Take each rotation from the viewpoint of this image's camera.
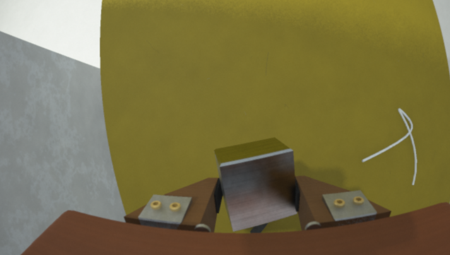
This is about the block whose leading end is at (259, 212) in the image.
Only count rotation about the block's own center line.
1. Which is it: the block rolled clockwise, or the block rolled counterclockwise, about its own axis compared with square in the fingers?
Counterclockwise
